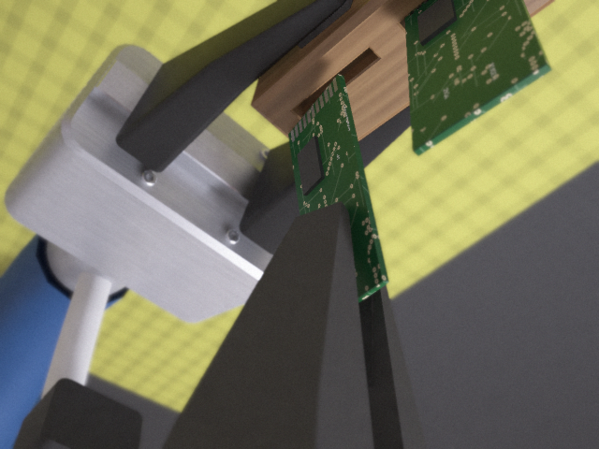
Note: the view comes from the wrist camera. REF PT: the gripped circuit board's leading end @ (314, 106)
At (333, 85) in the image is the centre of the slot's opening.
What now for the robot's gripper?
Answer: Swing the gripped circuit board's rear end 15° left and 15° towards the camera, pivoting on its tip. Roll it 14° clockwise, as seen from its rear end. Move the gripped circuit board 4.0 mm right and 5.3 mm towards the camera. Then push it straight in.

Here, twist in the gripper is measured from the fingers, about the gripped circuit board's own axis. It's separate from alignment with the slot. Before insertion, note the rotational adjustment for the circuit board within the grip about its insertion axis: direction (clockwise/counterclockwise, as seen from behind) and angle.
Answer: Clockwise, 31°

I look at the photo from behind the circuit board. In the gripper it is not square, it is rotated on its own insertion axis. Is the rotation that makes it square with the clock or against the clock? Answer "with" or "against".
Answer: with

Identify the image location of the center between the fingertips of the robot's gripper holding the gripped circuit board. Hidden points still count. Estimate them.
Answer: (339, 235)

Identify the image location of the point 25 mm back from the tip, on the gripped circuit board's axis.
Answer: (329, 189)

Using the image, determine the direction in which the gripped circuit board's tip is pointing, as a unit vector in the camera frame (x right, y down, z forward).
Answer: [-0.13, -0.86, 0.49]

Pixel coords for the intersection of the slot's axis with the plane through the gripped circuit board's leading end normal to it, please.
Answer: (333, 89)

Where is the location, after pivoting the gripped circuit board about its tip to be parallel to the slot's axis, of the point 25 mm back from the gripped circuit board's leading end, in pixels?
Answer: (304, 168)

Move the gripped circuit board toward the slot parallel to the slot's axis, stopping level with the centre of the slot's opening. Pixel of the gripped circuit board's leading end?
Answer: (314, 102)

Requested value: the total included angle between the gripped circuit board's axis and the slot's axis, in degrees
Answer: 21°
